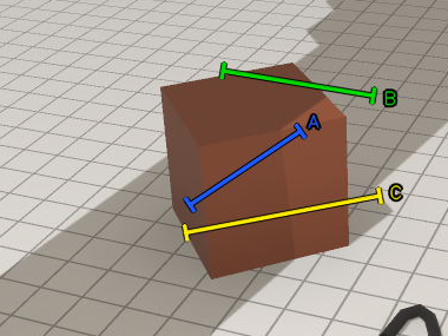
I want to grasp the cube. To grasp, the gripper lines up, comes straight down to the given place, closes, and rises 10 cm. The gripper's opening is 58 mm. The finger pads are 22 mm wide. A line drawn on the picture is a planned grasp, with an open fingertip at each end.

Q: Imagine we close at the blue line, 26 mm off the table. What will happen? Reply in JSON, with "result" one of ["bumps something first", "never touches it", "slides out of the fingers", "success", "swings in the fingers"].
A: {"result": "bumps something first"}
